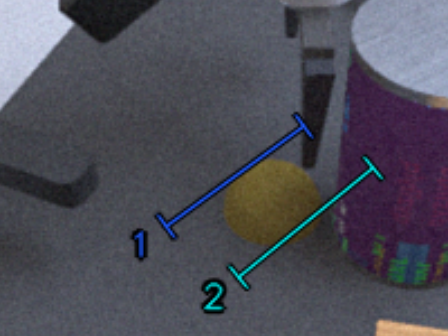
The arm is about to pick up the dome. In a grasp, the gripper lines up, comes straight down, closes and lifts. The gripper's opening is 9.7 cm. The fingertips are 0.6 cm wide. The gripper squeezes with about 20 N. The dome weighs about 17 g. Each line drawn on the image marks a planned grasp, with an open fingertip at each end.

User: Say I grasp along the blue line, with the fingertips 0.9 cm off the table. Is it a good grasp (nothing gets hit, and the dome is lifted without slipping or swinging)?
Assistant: No
